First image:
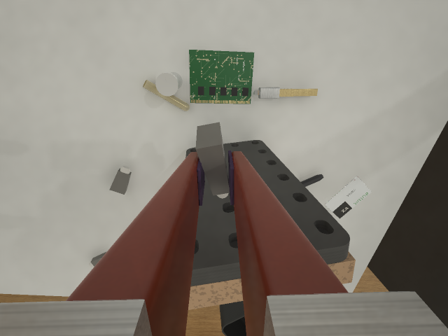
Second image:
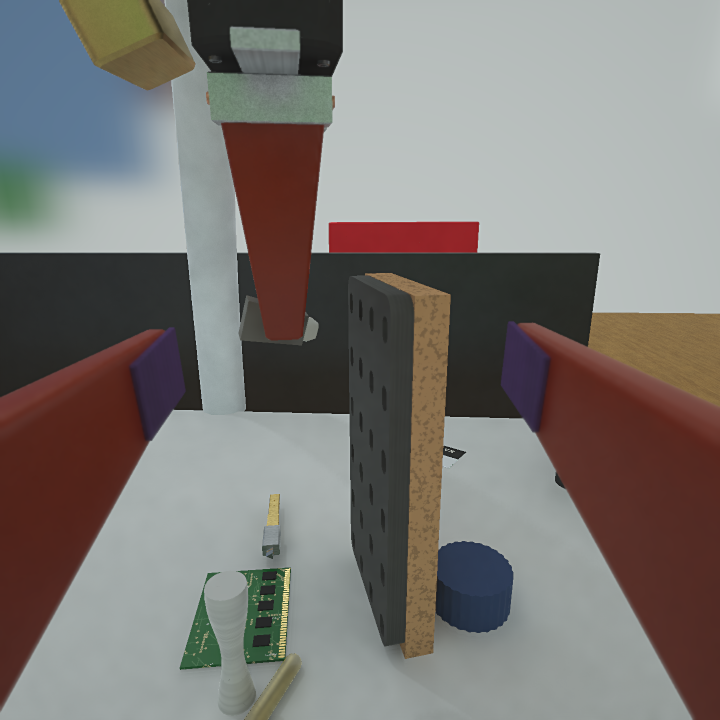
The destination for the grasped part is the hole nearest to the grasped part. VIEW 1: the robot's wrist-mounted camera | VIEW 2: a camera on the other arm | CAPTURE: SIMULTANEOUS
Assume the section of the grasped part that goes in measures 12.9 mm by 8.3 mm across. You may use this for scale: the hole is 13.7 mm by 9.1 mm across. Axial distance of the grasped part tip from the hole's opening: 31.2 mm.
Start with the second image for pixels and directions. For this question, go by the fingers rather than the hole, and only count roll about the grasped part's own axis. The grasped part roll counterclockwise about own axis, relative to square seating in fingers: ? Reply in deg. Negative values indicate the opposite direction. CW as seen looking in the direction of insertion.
2
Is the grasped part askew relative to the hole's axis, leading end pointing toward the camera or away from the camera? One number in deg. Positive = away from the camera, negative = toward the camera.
9
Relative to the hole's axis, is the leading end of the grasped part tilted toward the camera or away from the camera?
away
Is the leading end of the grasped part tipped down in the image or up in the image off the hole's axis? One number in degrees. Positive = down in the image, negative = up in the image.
13
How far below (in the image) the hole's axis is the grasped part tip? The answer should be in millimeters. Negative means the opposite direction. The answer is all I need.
4.6
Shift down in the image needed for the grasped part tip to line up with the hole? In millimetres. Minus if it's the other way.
-4.6
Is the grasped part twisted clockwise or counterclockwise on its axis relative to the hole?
clockwise
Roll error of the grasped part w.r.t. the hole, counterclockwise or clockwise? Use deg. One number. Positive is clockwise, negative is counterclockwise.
5
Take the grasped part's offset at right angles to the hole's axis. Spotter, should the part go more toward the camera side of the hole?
No
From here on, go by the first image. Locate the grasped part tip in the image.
(222, 192)
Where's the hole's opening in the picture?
(236, 239)
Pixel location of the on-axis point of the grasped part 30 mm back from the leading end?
(212, 148)
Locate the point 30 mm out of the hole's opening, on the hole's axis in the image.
(232, 196)
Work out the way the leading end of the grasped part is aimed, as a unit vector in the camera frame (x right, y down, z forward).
[0.17, 0.77, 0.62]
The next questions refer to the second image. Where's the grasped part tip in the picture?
(316, 330)
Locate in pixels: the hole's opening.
(371, 319)
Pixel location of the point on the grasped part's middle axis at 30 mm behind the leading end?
(259, 320)
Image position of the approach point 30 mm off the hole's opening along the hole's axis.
(316, 321)
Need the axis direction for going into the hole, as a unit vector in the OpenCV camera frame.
[0.98, -0.07, 0.21]
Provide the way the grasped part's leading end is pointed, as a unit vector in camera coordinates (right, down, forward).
[0.92, 0.15, 0.37]
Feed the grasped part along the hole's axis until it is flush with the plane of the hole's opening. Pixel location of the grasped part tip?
(373, 327)
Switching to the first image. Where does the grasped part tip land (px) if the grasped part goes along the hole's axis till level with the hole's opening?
(227, 237)
